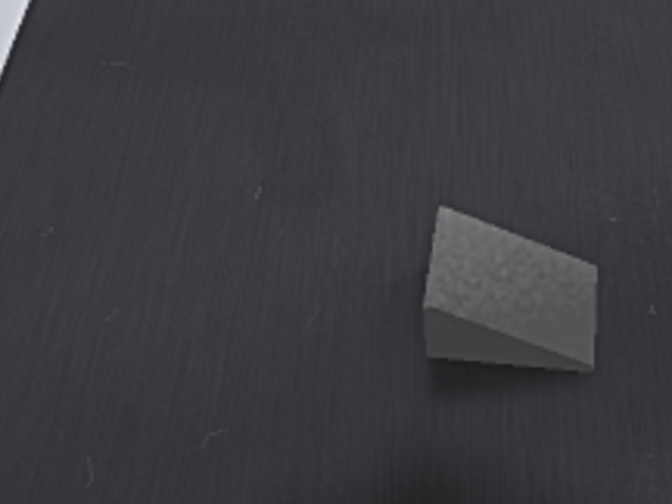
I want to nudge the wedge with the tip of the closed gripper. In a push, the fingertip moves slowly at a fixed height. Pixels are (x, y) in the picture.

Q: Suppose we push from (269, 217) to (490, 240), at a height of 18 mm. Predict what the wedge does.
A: It slides, and turns clockwise by about 30° (seen from above).
